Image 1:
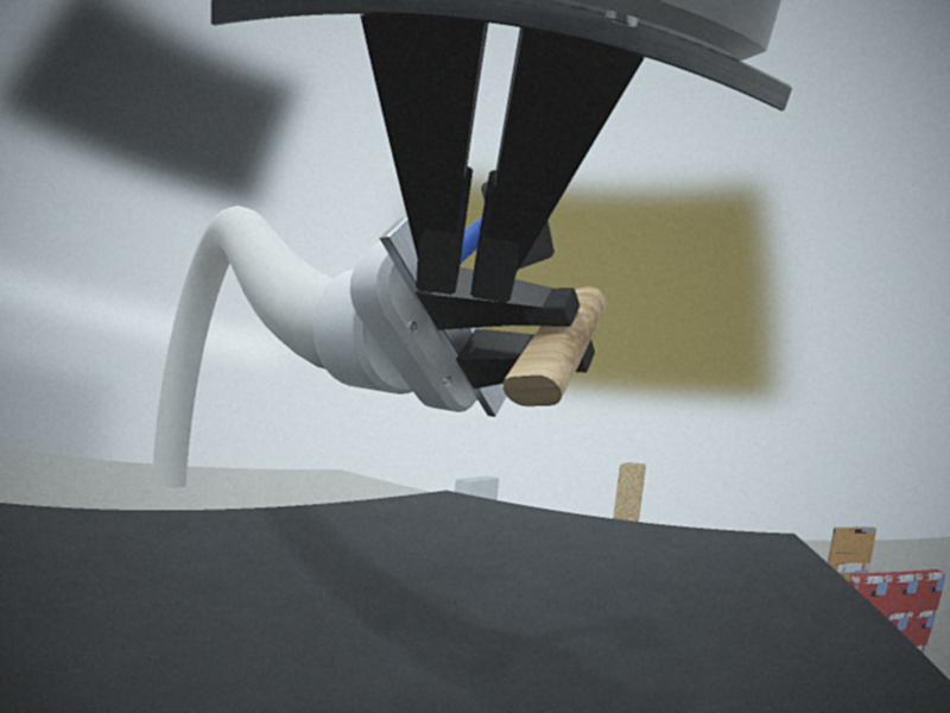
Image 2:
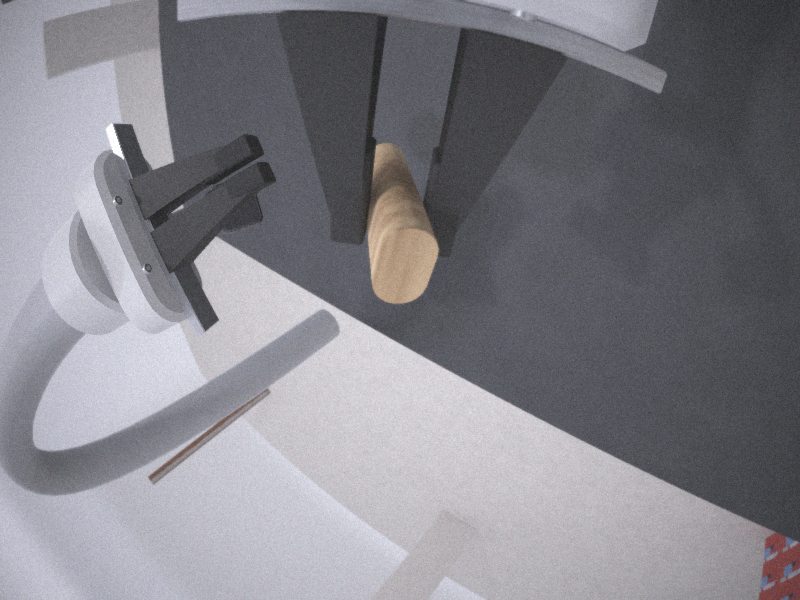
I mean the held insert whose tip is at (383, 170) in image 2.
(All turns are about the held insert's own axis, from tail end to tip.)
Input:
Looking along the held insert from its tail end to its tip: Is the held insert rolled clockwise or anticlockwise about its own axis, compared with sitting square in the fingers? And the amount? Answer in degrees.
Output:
6 degrees clockwise
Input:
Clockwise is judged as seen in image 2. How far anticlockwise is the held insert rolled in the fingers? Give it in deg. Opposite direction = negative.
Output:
-6
